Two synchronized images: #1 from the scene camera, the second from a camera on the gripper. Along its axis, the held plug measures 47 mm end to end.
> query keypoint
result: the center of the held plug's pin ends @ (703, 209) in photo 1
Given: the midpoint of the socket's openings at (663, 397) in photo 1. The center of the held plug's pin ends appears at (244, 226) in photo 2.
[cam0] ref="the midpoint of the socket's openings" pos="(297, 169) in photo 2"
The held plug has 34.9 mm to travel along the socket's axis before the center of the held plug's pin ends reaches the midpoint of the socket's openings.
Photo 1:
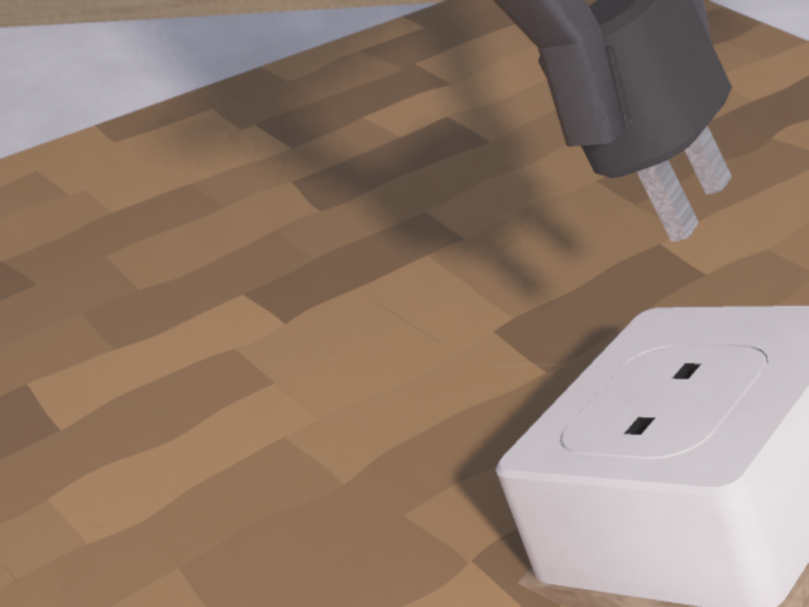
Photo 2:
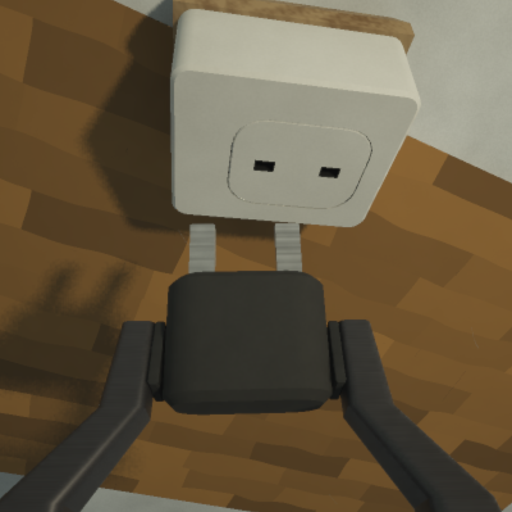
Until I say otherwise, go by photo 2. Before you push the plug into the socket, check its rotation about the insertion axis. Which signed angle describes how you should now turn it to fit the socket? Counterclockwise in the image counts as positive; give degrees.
-7°

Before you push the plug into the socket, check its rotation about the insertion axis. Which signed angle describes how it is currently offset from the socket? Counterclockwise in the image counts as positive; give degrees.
+7°

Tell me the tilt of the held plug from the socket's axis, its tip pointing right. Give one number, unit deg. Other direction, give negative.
0

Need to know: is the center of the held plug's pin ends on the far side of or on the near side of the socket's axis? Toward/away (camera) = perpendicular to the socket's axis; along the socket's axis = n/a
near side

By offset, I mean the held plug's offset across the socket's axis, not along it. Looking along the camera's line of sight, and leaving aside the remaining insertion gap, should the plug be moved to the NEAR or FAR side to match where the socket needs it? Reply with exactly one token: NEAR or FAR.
FAR

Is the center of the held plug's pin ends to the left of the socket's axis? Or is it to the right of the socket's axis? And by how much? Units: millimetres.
16.2 mm left

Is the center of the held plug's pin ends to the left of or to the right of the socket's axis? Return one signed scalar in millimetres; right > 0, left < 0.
-16.2

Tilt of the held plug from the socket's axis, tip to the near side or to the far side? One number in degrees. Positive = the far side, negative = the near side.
-10

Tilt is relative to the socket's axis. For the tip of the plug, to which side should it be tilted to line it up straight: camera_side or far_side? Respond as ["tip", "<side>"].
["tip", "far_side"]
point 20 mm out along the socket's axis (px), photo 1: (637, 316)
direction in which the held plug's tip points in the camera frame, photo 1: [0.47, 0.84, 0.26]
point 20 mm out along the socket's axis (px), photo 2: (301, 215)
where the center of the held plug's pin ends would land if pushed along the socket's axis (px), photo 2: (244, 137)
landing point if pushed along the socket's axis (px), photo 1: (745, 353)

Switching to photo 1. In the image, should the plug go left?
Yes

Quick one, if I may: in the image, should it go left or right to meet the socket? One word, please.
left
